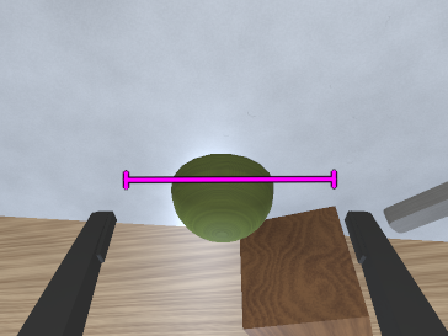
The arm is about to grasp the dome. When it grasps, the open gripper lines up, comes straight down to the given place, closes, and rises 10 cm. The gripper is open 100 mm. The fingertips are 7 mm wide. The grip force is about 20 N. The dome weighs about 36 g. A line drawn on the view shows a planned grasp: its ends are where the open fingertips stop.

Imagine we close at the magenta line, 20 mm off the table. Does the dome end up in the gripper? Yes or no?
No
